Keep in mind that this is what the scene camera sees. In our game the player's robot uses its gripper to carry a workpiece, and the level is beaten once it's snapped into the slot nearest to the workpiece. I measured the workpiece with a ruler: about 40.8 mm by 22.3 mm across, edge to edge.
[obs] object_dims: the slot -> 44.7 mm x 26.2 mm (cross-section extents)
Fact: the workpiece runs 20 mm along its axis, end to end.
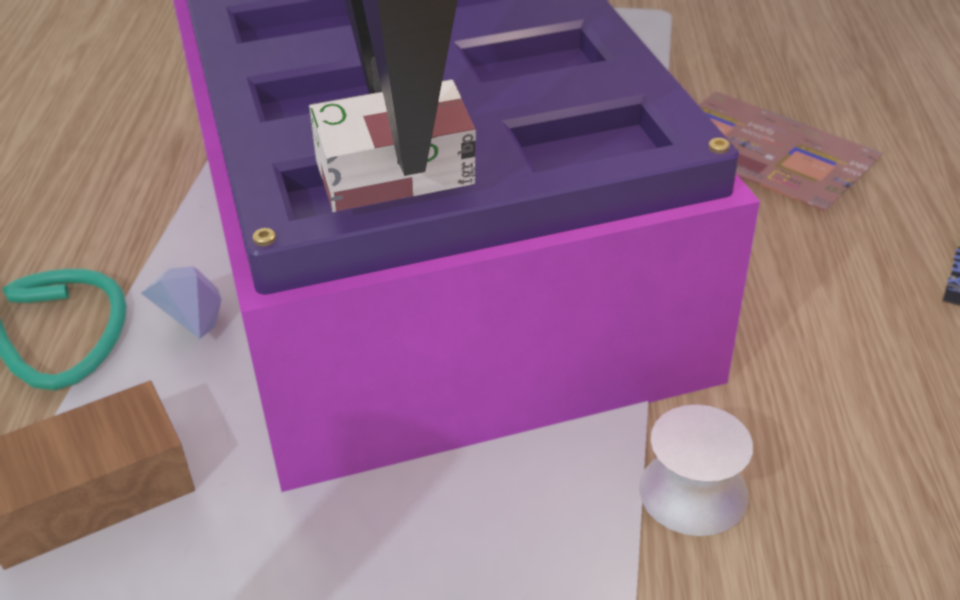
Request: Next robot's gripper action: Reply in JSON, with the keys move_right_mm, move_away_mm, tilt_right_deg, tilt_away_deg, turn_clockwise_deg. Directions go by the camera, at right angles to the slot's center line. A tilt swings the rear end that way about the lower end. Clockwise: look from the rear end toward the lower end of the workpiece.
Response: {"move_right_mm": -9.7, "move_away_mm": 10.9, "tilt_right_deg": -1, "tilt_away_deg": 8, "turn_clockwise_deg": 0}

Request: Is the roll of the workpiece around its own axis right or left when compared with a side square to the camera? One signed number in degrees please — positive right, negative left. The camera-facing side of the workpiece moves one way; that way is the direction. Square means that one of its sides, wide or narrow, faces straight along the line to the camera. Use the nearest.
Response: 12
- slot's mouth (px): (361, 175)
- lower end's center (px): (394, 172)
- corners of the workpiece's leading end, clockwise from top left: (316, 160), (452, 134), (474, 184), (332, 212)
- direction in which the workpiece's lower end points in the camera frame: [-0.02, 0.66, 0.75]

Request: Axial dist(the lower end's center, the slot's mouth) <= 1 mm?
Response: no
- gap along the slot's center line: 7.7 mm
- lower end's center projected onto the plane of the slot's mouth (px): (396, 194)
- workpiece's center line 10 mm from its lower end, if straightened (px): (392, 142)
